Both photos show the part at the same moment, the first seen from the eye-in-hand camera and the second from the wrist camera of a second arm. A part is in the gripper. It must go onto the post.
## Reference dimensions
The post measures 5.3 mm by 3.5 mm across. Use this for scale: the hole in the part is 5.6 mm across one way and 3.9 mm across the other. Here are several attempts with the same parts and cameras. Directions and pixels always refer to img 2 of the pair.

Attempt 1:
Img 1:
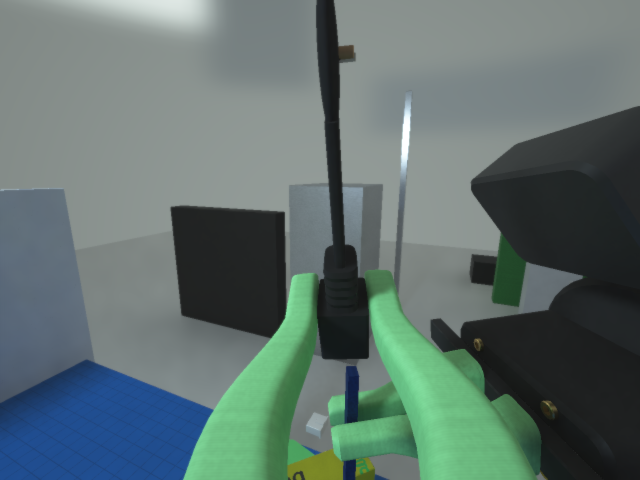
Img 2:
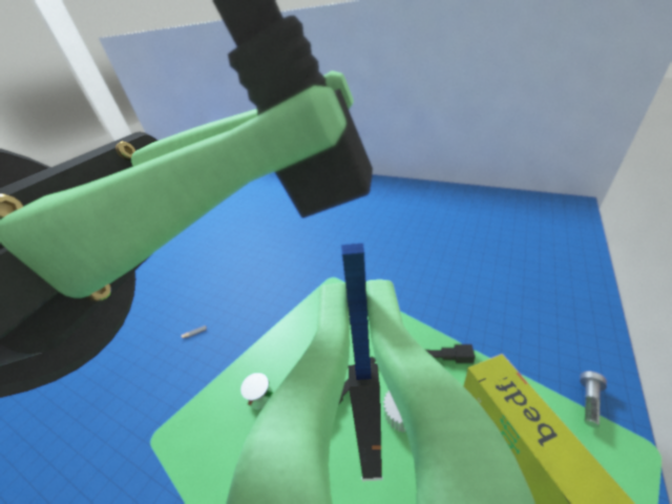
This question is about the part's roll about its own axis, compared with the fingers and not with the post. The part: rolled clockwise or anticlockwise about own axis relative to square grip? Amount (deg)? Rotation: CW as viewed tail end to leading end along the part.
2° clockwise

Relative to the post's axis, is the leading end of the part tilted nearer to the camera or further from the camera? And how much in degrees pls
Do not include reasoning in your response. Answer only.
7° nearer

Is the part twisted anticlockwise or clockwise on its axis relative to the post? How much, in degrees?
8° clockwise

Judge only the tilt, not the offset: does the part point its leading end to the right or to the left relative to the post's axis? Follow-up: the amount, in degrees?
19° right
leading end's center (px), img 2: (338, 193)
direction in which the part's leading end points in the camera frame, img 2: [0.43, 0.76, 0.49]

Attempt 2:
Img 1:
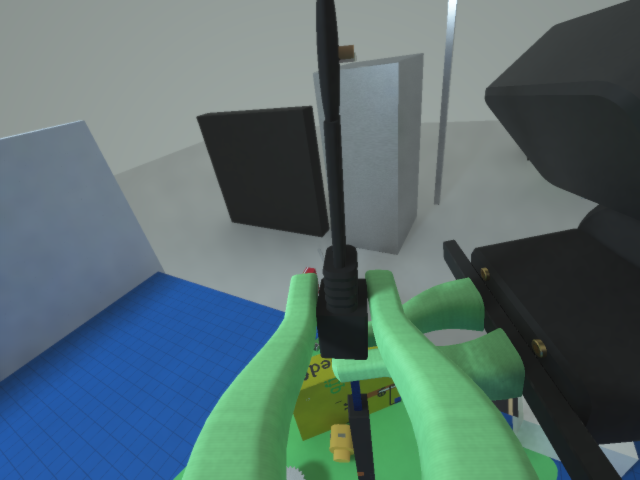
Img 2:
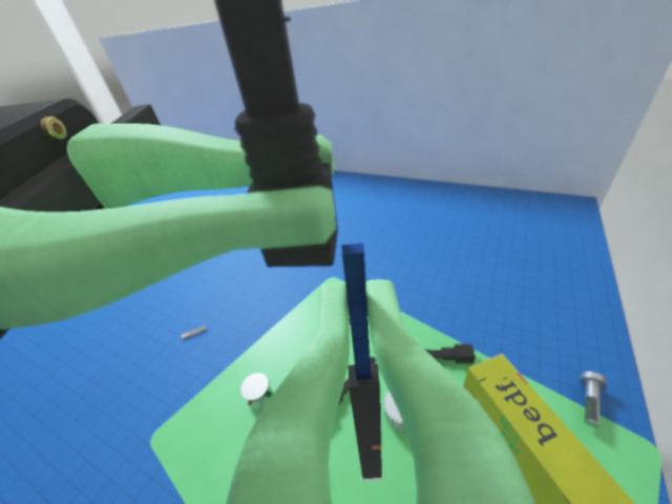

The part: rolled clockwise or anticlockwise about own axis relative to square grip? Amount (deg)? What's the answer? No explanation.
5° clockwise

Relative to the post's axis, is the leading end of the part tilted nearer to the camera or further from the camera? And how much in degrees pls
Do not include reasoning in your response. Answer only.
3° further

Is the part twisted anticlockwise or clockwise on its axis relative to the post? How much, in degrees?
5° clockwise
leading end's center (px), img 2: (304, 247)
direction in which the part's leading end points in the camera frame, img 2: [0.10, 0.74, 0.67]
